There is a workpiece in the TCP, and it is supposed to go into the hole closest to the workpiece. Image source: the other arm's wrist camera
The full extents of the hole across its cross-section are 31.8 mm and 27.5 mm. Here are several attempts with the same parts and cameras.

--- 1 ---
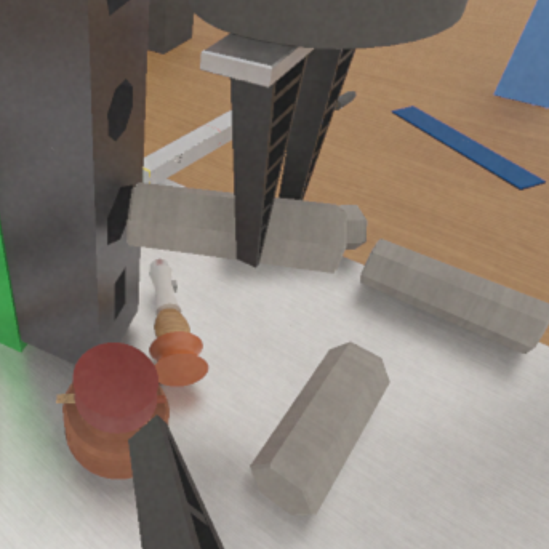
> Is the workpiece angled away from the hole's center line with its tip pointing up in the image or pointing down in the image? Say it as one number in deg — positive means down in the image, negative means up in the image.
+10
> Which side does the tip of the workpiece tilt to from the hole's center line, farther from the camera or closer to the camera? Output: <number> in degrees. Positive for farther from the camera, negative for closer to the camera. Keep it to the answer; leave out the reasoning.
-13
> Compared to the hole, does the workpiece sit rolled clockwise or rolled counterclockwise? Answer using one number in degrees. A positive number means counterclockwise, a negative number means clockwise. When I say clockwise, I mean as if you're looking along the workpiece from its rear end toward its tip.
+1
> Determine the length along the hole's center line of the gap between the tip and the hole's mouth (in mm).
5.3 mm

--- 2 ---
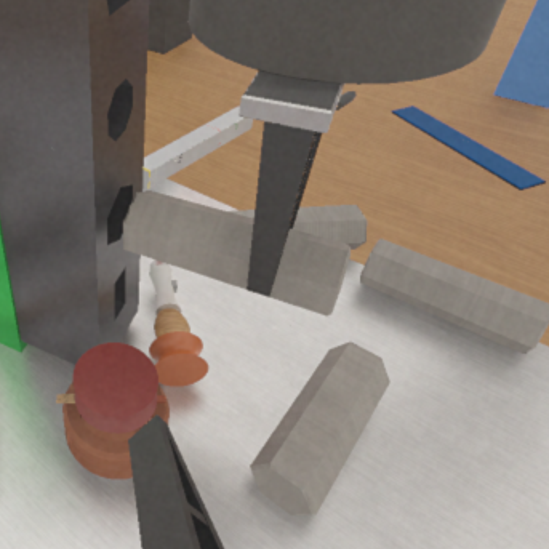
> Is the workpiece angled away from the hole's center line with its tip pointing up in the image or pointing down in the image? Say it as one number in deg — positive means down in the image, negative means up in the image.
0
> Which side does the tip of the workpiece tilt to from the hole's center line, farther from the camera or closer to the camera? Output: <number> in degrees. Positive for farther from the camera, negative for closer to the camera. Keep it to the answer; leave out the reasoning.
0
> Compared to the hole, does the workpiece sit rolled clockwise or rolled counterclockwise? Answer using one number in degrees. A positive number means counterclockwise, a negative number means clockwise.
0
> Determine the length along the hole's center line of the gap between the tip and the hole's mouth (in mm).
7.1 mm
